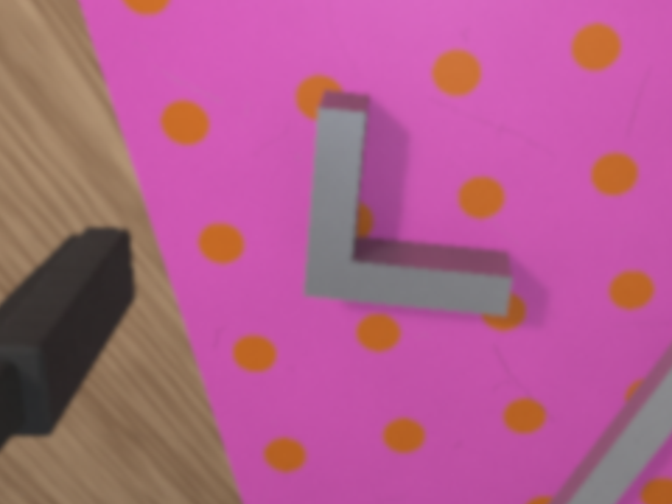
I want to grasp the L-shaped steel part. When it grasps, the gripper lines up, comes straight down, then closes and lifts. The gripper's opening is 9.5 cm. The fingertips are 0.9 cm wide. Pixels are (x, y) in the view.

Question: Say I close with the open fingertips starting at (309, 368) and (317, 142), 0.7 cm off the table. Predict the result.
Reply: A finger hits the L-shaped steel part on the way in.
